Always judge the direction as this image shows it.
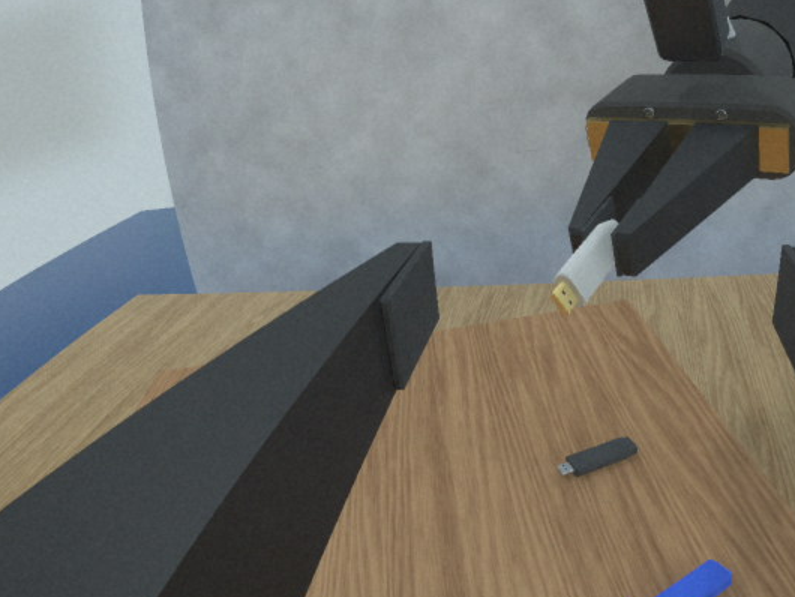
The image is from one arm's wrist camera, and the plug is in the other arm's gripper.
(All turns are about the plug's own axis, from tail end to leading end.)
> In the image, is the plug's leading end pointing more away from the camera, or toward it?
Toward
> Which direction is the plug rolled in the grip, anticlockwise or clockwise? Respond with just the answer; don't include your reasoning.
Anticlockwise
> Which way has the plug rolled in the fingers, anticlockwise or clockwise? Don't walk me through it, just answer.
Anticlockwise
